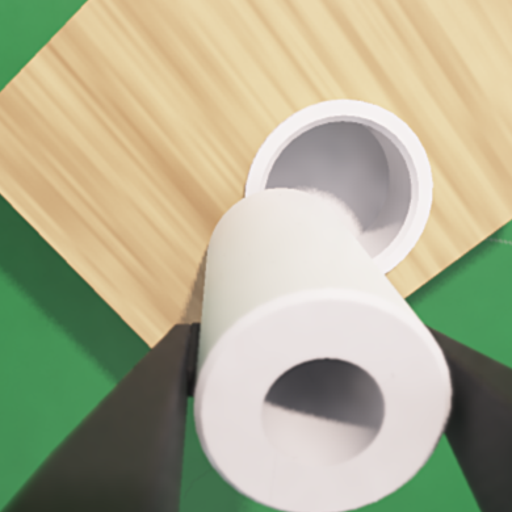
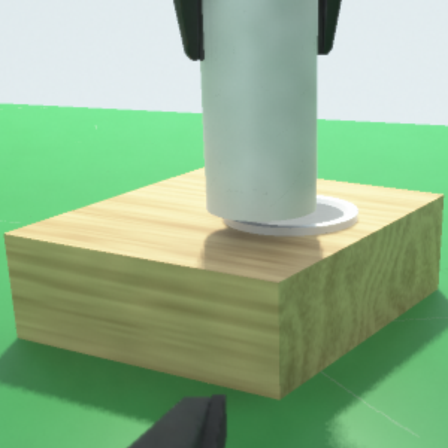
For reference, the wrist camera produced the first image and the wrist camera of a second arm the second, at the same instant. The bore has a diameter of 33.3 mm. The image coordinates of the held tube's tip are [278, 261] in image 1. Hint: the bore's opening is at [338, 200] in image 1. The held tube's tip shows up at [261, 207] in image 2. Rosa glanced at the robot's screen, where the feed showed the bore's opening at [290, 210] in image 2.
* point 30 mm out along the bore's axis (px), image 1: [365, 230]
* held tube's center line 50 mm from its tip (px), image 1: [304, 349]
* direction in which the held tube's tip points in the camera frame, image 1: [0.00, -0.40, 0.92]
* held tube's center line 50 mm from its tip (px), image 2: [258, 23]
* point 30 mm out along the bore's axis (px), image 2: [289, 109]
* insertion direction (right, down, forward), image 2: [0.00, 0.89, 0.45]
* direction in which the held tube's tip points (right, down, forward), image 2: [0.00, 0.89, 0.45]
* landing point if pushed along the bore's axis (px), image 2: [261, 224]
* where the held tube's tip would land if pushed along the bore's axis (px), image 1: [277, 255]

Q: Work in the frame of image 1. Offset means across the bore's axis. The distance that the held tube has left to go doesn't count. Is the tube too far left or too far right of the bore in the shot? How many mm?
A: Left, 13 mm

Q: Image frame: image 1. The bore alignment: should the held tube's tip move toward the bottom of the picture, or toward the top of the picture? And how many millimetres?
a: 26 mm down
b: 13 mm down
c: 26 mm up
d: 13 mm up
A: d

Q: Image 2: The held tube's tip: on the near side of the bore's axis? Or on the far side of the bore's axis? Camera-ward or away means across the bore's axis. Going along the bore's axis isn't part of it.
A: near side

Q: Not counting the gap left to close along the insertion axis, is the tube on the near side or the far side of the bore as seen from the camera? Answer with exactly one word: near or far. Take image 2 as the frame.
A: near
